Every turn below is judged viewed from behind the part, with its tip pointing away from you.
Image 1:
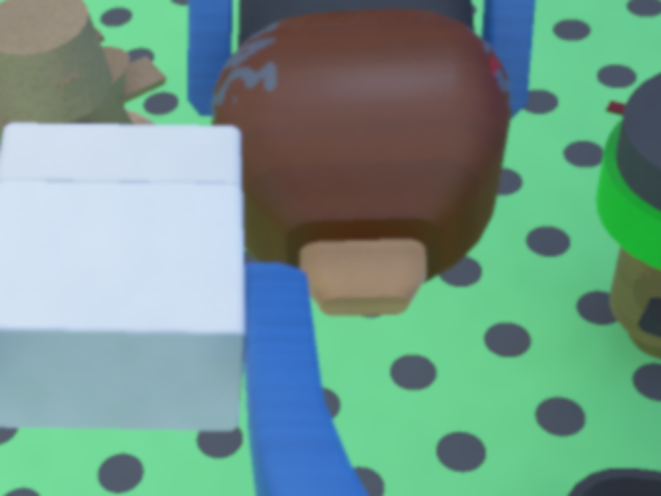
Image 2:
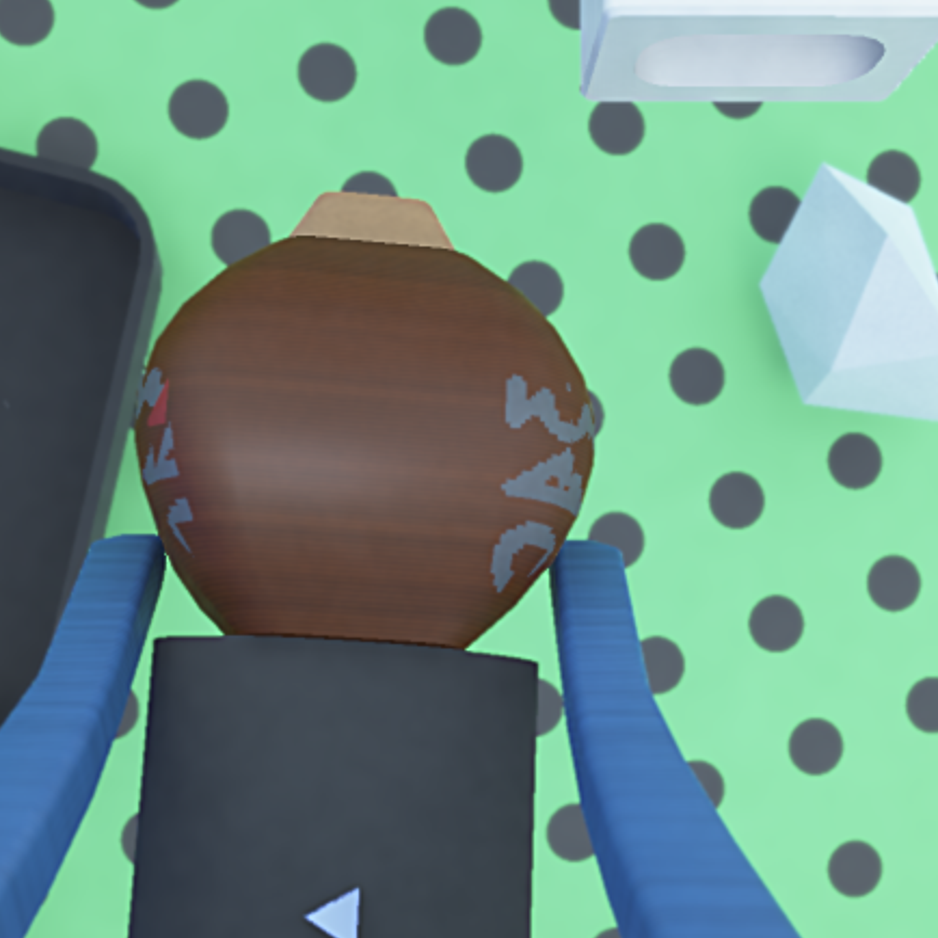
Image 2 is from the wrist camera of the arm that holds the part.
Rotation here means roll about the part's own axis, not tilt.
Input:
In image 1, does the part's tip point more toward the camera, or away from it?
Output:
Toward
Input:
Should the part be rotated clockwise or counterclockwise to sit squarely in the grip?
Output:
Counterclockwise
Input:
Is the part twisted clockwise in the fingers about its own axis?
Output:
Yes
